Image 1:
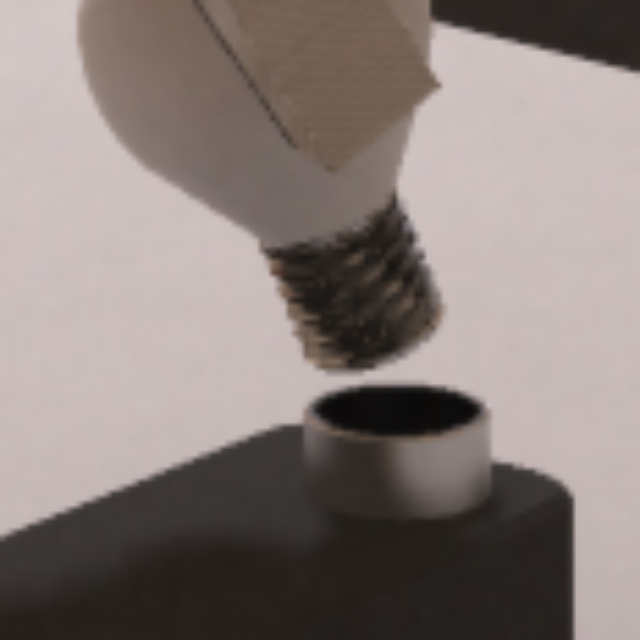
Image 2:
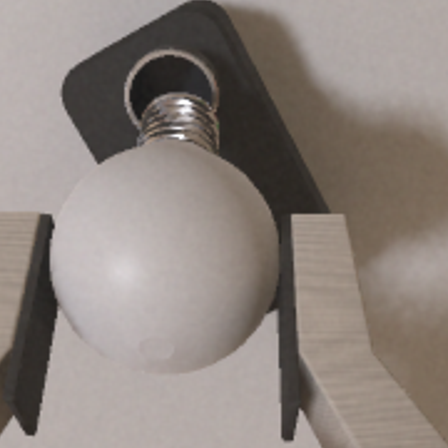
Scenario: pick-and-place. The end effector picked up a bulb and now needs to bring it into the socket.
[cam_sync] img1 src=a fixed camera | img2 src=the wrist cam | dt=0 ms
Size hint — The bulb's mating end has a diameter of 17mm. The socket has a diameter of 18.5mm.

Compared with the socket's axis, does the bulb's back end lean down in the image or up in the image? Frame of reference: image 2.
down
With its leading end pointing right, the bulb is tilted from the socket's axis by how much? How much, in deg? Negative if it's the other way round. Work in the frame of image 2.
-2
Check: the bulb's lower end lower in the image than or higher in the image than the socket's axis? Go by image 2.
lower
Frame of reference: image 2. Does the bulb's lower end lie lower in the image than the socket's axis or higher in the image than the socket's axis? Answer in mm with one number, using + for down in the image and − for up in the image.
+4
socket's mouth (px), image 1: (397, 409)
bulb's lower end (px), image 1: (375, 334)
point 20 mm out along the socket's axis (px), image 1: (395, 235)
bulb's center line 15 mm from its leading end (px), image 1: (329, 218)
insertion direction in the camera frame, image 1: [0.02, 0.99, 0.11]
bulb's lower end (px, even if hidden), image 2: (180, 124)
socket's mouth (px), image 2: (170, 97)
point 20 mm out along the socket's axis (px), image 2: (159, 116)
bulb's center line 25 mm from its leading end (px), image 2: (171, 202)
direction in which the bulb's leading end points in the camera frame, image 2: [0.04, -0.65, 0.76]
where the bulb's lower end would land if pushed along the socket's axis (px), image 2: (184, 115)
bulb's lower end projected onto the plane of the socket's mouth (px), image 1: (376, 422)
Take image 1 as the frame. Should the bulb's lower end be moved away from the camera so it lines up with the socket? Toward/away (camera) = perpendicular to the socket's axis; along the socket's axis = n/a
yes
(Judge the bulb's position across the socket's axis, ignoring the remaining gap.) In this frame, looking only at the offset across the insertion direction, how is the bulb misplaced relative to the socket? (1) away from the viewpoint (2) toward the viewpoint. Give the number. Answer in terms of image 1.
2
